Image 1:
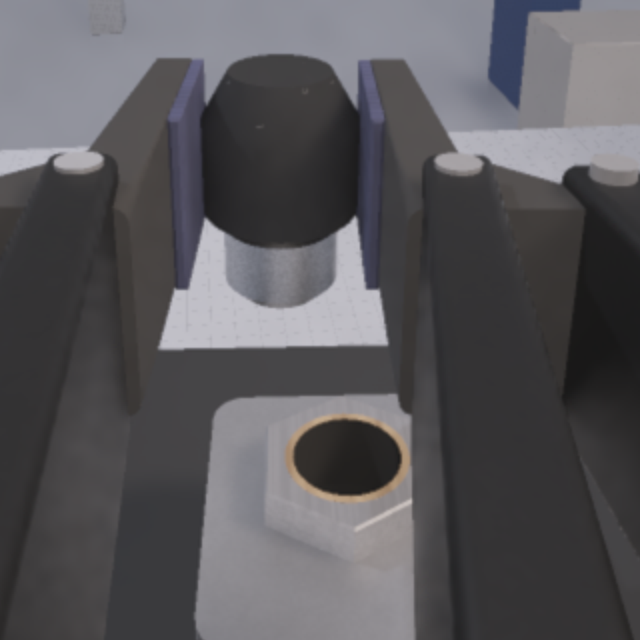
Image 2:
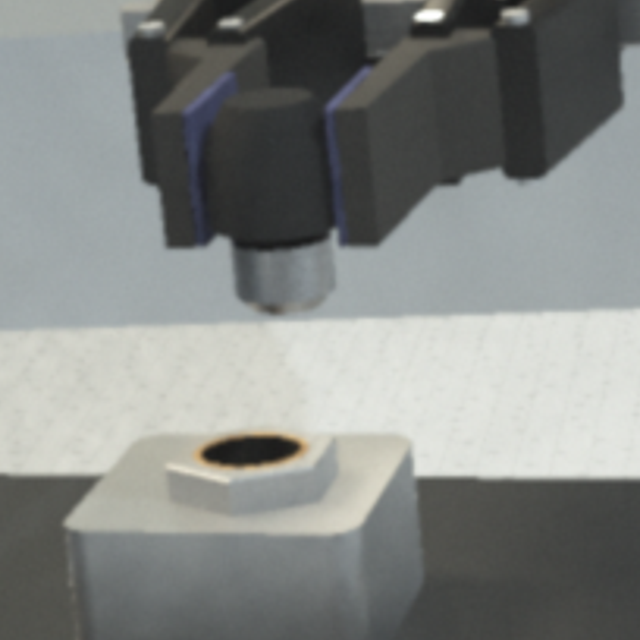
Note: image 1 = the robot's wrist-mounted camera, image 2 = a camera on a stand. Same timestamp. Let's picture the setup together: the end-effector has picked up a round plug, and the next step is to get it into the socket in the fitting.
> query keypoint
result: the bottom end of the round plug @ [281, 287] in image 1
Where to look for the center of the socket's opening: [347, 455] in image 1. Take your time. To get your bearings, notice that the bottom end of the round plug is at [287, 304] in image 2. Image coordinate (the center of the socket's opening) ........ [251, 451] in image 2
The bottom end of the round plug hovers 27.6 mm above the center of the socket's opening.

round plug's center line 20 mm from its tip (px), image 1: [280, 168]
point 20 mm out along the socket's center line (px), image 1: [350, 351]
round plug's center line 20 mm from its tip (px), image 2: [276, 187]
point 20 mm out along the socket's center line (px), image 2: [240, 338]
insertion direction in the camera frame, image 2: [0.11, 0.98, 0.17]
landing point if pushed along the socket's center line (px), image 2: [301, 463]
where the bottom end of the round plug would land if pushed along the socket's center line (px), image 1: [281, 430]
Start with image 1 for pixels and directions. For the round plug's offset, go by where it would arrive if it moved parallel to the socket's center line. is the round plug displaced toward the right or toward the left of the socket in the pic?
toward the left
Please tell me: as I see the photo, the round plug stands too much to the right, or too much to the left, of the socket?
Too much to the left
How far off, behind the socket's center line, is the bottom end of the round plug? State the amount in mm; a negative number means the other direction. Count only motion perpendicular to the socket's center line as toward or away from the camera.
5.7
